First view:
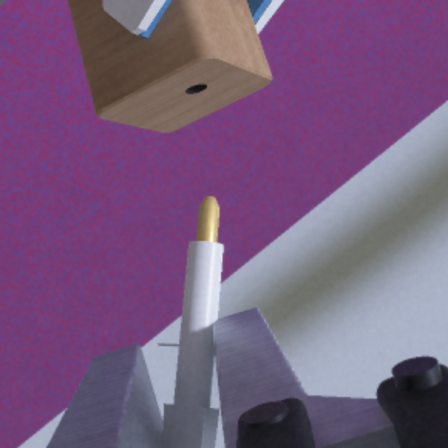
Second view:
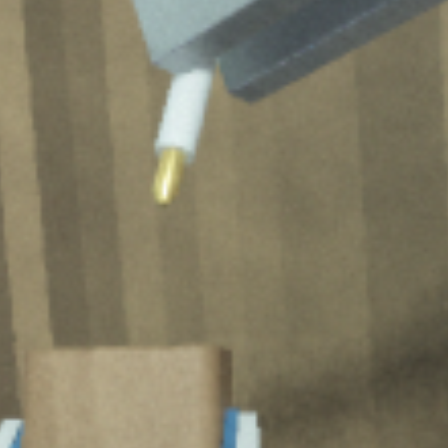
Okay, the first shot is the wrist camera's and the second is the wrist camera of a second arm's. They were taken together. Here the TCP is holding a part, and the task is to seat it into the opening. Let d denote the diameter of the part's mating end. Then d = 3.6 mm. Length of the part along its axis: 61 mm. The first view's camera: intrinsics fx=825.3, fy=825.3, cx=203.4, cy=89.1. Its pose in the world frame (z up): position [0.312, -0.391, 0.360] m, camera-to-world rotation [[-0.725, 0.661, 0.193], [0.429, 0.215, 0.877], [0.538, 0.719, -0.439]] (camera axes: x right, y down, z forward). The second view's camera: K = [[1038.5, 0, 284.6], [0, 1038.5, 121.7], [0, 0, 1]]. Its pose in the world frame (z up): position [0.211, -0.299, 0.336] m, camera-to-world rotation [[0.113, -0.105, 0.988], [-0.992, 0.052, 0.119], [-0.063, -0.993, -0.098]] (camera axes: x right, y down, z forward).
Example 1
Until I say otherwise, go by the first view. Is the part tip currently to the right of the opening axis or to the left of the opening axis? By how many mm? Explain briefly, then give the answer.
Leading end at (210, 197), opening at (196, 89)
Gap along the axis ≈ 19.5 mm
Pushed straight in, it lands at (180, 93)
Its miss has a component of 16.9 px to the left
Scale that way ≈ 5.64 px/mm
Offset = 16.9 / 5.64 = 3.0 mm
So: 3.0 mm left
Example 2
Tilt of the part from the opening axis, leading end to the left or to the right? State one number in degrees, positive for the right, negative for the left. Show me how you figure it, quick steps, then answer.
Leading end at (210, 197)
30 mm back along its center line: (193, 385)
If it were straight, that would be at (262, 378)
The difference has a component of 68.4 px to the left
At about 6.41 px/mm, that's 68.4 / 6.41 = 10.7 mm
Its back end leans asin(10.7 / 30) = 21° that way, so its leading end points to the right
So: +21
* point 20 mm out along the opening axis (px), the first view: (227, 195)
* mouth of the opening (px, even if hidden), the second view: (147, 347)
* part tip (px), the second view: (162, 203)
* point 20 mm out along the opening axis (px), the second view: (148, 197)
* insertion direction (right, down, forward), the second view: [0.02, 0.97, -0.23]
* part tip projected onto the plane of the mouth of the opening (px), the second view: (161, 347)
